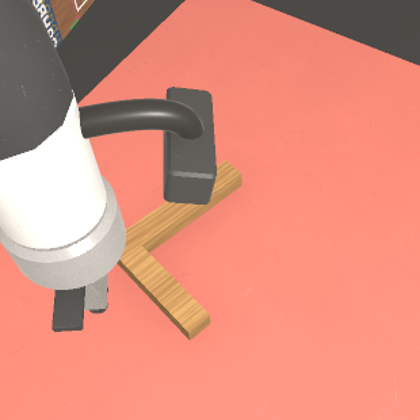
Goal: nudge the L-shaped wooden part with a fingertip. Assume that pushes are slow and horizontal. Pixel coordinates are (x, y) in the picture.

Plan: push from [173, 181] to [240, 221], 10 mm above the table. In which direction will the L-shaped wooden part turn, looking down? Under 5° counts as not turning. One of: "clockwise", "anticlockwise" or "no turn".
clockwise
